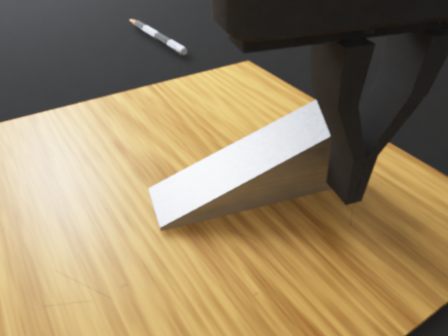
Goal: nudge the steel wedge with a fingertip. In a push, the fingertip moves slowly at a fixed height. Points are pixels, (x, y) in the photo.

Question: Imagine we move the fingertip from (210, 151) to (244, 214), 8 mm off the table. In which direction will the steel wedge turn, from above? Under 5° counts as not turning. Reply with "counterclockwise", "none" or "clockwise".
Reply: counterclockwise
